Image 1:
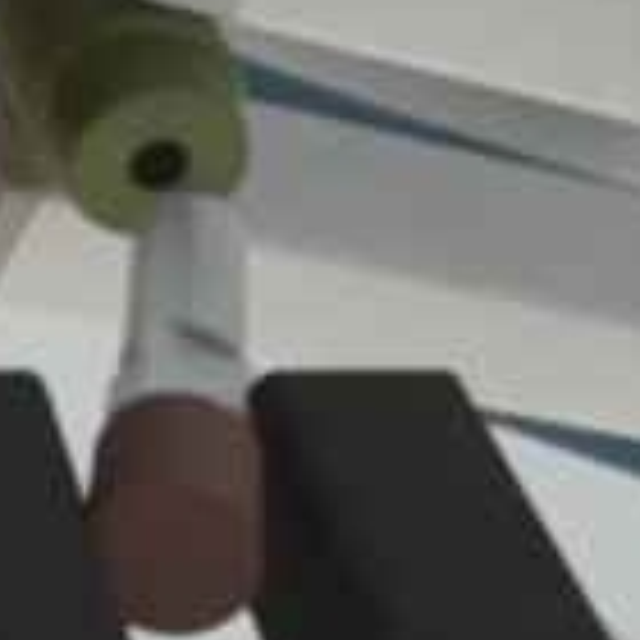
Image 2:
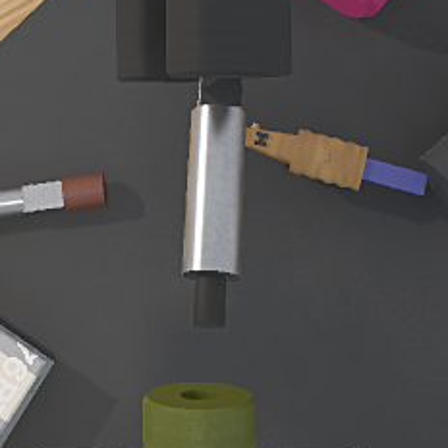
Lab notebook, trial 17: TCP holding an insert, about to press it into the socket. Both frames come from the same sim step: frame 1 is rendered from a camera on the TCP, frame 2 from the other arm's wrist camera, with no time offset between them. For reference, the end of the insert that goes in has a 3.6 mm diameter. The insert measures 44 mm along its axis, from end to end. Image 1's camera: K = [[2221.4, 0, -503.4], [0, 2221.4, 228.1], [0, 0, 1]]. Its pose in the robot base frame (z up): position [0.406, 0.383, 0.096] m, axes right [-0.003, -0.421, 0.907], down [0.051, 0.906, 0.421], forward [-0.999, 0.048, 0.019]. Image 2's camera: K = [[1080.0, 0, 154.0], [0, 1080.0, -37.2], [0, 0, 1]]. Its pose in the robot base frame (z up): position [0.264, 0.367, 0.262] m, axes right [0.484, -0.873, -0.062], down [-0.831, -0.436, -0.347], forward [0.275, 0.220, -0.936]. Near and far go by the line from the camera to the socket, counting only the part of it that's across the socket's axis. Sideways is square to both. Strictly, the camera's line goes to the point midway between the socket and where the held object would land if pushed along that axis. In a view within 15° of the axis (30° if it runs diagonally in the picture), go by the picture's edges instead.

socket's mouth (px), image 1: (159, 165)
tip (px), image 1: (190, 210)
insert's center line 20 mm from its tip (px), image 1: (182, 344)
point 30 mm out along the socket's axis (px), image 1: (295, 459)
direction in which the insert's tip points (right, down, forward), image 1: [0.30, -0.37, 0.88]
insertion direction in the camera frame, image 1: [0.00, -0.56, 0.83]
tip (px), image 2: (208, 325)
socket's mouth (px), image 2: (199, 395)
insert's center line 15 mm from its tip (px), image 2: (215, 191)
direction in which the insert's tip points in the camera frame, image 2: [-0.07, 0.89, -0.46]
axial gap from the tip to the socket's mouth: 7 mm
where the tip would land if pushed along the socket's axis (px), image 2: (209, 394)
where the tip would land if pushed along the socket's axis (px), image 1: (162, 150)
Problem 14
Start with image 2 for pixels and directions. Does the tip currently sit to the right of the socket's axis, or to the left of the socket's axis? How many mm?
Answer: 1 mm right
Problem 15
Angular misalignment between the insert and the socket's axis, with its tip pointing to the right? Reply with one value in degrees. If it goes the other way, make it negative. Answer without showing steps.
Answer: -4
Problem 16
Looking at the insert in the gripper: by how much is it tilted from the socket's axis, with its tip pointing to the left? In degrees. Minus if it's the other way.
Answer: +4
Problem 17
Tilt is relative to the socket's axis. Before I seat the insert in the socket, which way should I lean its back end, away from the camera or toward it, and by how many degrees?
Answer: Toward the camera, by 20 degrees.
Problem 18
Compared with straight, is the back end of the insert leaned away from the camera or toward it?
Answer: Away from the camera
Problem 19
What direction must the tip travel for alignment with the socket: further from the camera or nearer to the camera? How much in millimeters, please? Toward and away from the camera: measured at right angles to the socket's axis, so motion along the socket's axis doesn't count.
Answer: 0 mm
